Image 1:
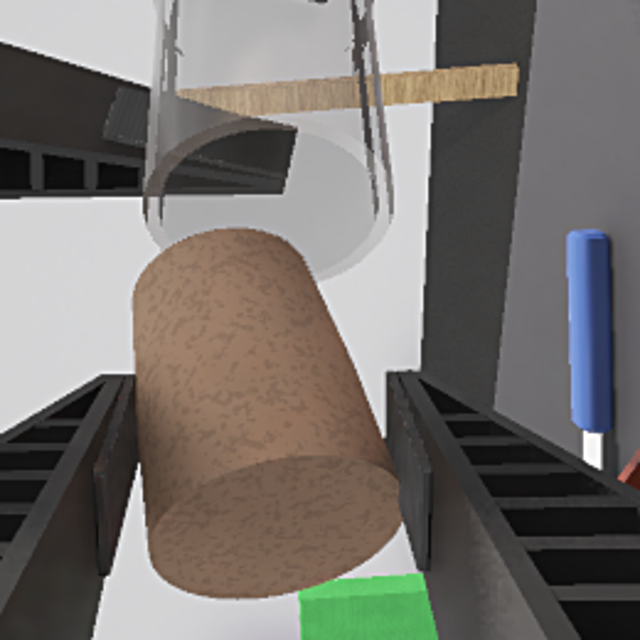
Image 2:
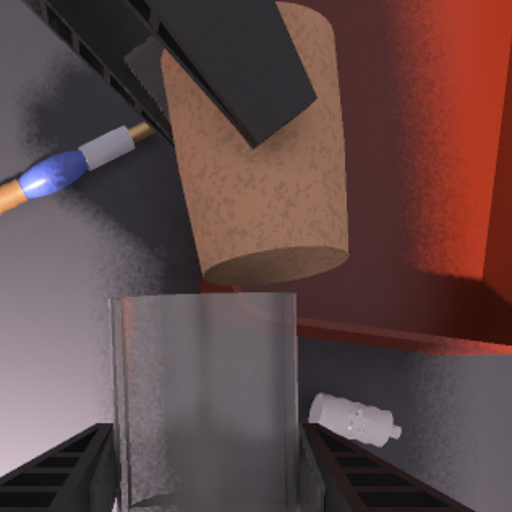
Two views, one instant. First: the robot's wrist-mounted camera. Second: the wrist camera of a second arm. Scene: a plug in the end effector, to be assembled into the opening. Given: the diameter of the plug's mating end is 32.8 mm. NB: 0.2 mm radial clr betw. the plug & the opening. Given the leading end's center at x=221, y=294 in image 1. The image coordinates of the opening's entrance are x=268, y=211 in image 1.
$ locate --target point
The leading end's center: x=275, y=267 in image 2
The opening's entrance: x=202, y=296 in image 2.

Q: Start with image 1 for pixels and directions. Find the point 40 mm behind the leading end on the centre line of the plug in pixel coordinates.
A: x=273, y=507

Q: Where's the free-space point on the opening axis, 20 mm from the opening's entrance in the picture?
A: x=271, y=315

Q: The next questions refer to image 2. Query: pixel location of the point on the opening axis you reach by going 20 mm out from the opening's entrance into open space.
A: x=199, y=197

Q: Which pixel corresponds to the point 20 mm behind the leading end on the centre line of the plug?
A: x=262, y=169

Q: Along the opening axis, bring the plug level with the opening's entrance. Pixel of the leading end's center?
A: x=275, y=293

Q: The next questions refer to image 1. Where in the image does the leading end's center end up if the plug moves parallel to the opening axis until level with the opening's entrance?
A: x=222, y=269

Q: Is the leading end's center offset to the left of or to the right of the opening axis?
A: Left

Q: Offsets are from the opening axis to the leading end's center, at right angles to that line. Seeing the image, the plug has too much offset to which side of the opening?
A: The left

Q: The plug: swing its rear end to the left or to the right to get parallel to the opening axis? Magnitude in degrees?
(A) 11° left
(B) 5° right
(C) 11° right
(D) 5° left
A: A

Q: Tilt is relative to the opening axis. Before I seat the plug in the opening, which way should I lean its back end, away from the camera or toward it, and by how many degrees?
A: Away from the camera, by 4 degrees.

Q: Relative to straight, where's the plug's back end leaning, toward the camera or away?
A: It's leaning toward the camera.

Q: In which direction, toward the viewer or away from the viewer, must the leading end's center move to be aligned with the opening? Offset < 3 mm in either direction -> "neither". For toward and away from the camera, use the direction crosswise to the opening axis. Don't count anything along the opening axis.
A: Toward

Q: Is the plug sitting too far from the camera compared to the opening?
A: Yes
